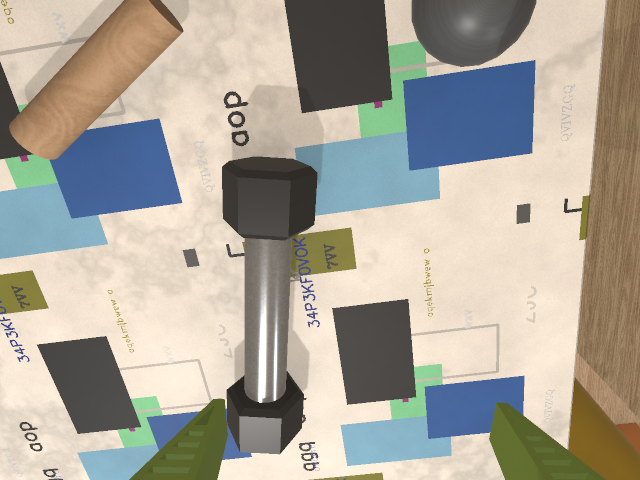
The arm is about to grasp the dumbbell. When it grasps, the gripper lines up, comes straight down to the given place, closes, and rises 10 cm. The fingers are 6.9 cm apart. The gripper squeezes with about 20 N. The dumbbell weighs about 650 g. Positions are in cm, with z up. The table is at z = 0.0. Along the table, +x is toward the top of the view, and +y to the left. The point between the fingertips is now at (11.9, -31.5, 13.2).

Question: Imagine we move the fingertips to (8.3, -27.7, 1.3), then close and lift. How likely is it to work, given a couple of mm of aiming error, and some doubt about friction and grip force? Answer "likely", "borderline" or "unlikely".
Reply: likely

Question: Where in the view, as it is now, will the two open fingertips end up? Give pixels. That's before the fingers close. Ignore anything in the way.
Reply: (210, 305) and (333, 307)

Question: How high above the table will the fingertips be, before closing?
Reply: 1.3 cm

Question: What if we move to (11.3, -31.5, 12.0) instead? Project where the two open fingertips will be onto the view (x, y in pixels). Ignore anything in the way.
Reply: (237, 400) and (473, 404)

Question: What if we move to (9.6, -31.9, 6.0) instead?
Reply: (273, 333) and (430, 335)
